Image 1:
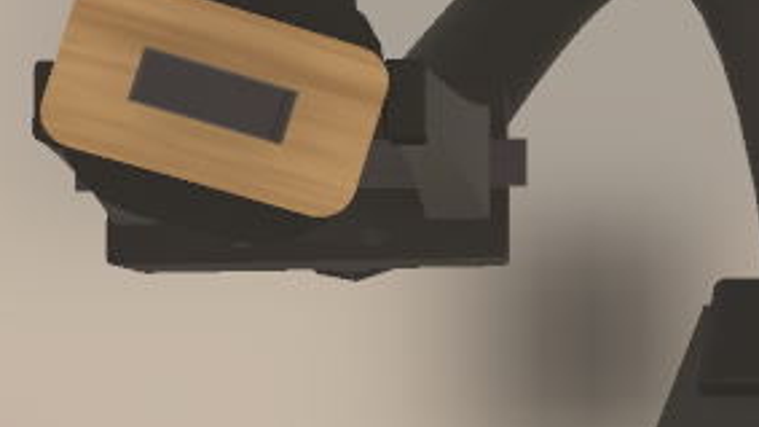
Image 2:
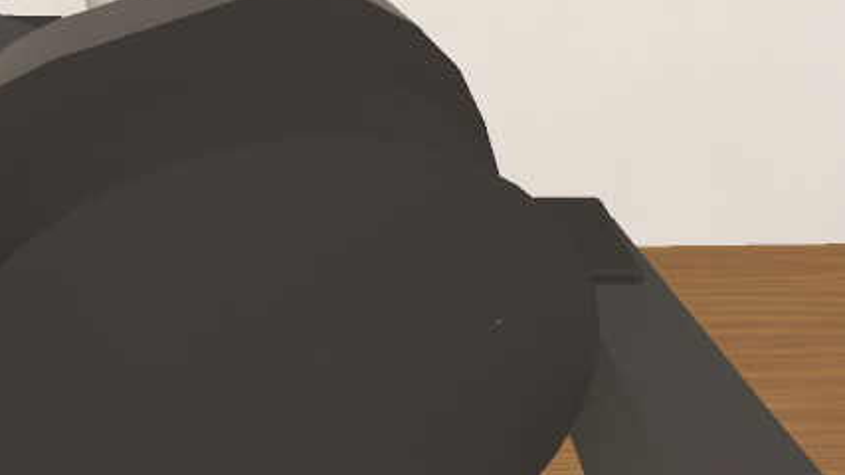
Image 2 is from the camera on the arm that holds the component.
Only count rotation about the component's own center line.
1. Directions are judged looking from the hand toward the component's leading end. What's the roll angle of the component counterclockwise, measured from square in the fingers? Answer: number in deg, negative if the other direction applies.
+18
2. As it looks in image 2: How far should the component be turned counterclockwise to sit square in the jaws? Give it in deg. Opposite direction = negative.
-18
